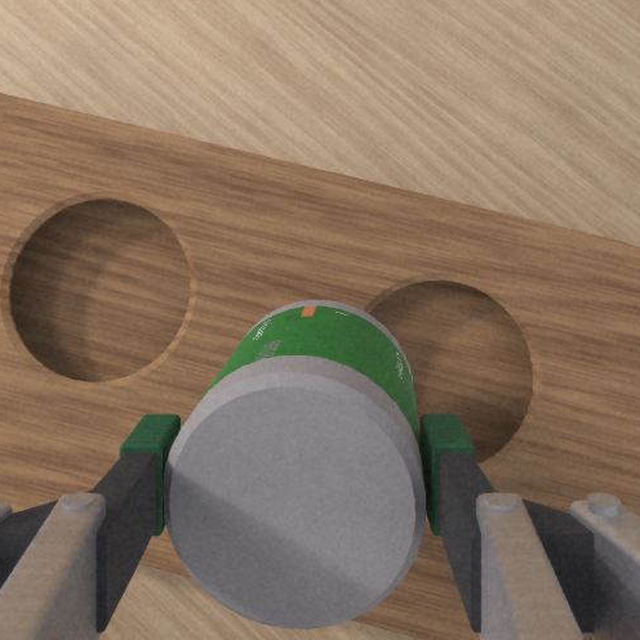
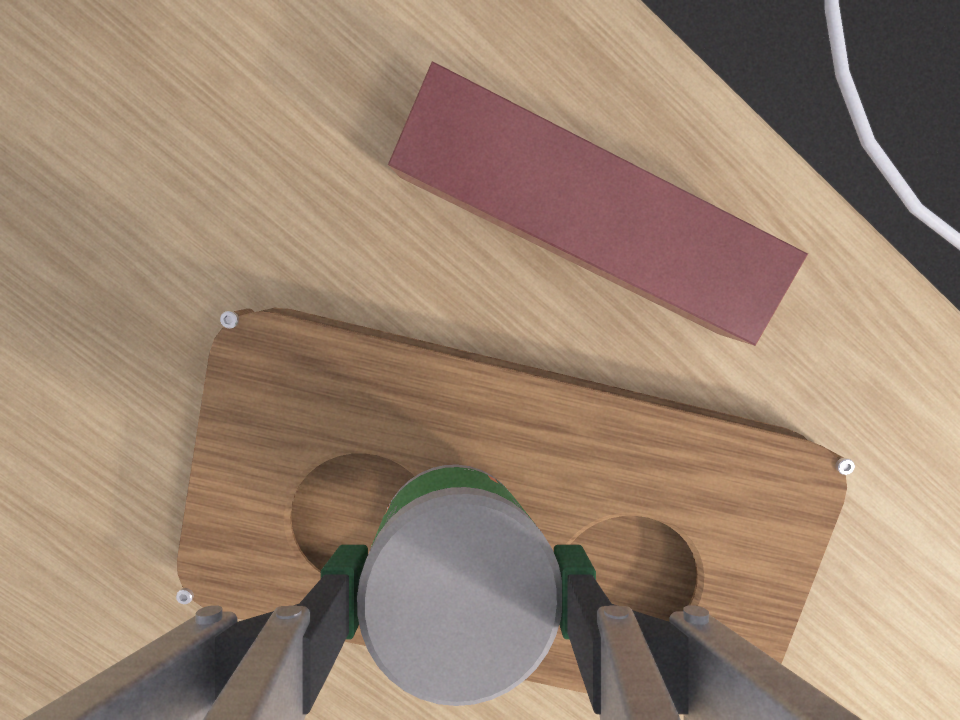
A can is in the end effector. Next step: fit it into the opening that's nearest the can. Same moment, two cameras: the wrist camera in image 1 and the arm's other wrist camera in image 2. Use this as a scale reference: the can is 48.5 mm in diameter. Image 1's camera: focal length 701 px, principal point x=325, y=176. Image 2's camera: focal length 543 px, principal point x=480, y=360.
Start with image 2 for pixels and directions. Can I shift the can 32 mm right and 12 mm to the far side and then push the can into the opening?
Not yet. That move goes the wrong way. Tilt the can's back end 14.8 degrees to the far side, pivoting on its leading end. Move the can 32 mm left and 12 mm to the far side. Then guide it straight in.
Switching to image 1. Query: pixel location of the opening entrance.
x=441, y=374
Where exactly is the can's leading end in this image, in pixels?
x=320, y=388
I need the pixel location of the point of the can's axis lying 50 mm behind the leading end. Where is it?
x=296, y=483
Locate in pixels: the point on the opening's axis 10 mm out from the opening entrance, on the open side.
x=447, y=377
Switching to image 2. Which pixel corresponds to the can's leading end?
x=453, y=536
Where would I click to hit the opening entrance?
x=361, y=523
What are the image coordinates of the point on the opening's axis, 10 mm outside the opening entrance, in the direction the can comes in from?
x=355, y=537
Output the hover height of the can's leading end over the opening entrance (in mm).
14 mm
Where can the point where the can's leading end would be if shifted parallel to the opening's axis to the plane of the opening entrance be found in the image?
x=454, y=517
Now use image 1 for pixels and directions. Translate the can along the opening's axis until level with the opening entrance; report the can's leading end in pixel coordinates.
x=321, y=382
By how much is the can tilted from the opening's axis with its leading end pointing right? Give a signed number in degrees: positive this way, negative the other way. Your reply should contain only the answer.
4.9
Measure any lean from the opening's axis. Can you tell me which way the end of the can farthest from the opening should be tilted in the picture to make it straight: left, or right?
Right
